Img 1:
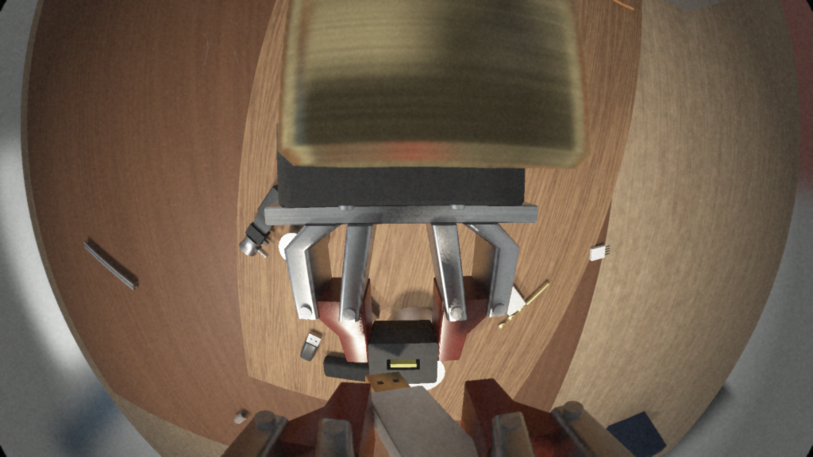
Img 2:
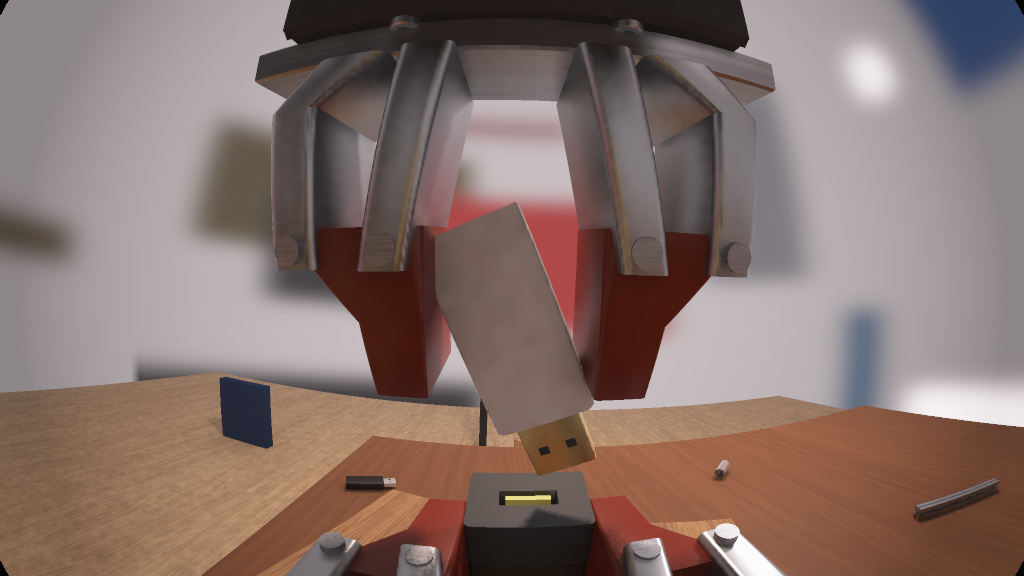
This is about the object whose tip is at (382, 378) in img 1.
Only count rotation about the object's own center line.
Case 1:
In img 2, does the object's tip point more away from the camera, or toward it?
Away

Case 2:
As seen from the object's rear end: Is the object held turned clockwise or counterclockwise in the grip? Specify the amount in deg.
Clockwise, 6°

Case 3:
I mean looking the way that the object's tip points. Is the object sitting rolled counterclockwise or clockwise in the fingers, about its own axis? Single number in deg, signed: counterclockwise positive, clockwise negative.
-6

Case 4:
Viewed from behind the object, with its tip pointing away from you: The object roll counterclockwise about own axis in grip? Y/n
No
